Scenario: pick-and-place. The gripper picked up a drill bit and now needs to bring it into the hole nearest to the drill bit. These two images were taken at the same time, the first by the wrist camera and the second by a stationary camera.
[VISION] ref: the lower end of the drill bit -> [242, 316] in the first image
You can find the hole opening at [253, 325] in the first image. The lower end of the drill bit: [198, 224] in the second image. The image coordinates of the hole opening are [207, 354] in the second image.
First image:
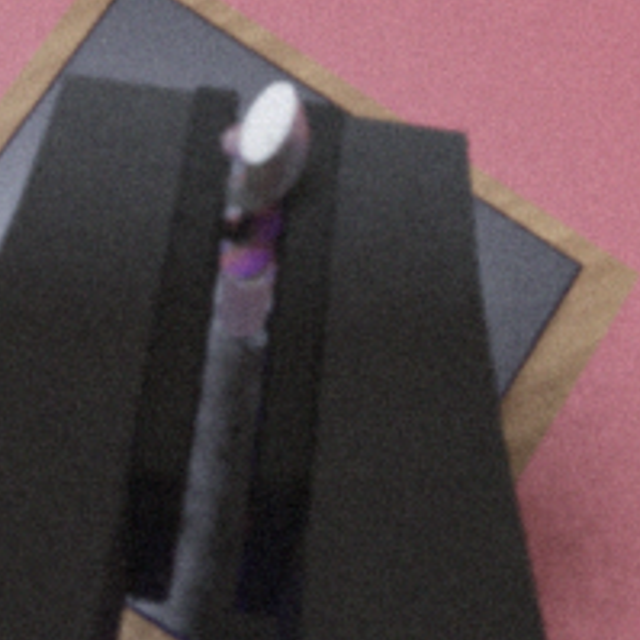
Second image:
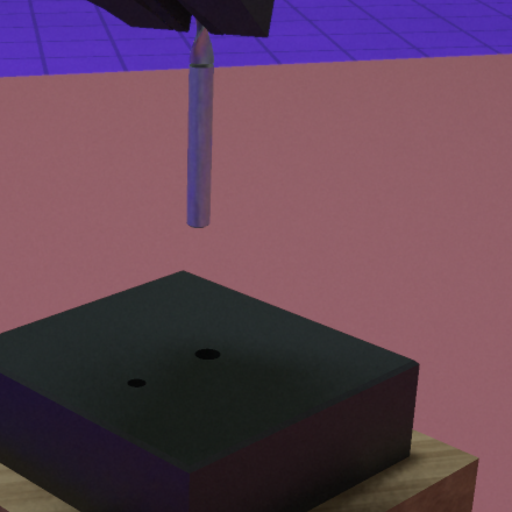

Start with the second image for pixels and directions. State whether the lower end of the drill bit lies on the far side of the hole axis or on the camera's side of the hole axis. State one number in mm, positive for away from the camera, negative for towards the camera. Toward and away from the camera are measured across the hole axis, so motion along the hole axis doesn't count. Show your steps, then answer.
Lower end at [198, 224], hole at [207, 354]
Gap along the axis ≈ 22.8 mm
Pushed straight in, it lands at [195, 359]
Its miss has a component of 6.0 px towards the camera
Scale that way ≈ 2.64 px/mm
Offset = 6.0 / 2.64 = 2.3 mm
Answer: -2.3
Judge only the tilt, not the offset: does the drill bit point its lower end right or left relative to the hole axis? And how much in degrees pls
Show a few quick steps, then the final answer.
Lower end at [198, 224]
20 mm back along its center line: [200, 94]
If it were straight, that would be at [201, 94]
The difference has a component of 0.4 px left
At about 6.87 px/mm, that's 0.4 / 6.87 = 0.1 mm
Its tail end leans asin(0.1 / 20) = 0° that way
Answer: 0°
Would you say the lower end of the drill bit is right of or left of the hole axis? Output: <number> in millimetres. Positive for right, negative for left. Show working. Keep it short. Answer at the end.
Lower end at [198, 224], hole at [207, 354]
Gap along the axis ≈ 22.8 mm
Pushed straight in, it lands at [195, 359]
Its miss has a component of 12.5 px left
Scale that way ≈ 6.21 px/mm
Offset = 12.5 / 6.21 = 2.0 mm
Answer: -2.0
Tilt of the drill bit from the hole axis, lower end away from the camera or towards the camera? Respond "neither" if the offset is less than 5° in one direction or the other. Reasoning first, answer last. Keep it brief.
If it were straight, the drill bit would be seen about 70° from end-on
It's seen about 70° from end-on
Its tail end leans 70 - 70 = 0°
Answer: neither
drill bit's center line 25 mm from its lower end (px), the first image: [249, 257]
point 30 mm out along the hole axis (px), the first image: [264, 267]
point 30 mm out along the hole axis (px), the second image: [212, 174]
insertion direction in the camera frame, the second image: [0.00, 0.89, 0.46]
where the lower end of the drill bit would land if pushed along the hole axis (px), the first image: [237, 352]
